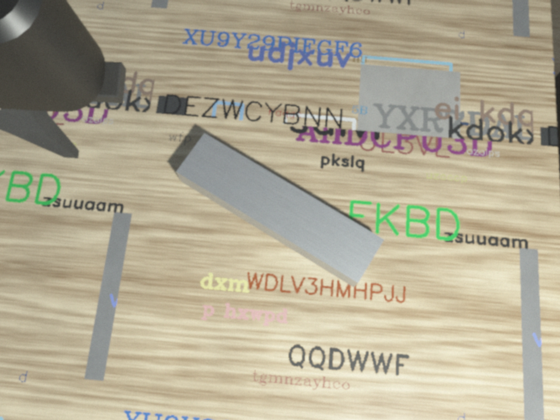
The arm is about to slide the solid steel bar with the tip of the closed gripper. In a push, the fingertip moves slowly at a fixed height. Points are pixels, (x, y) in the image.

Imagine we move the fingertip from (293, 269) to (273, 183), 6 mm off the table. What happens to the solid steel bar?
It slides, and turns counterclockwise by about 10° (seen from above).
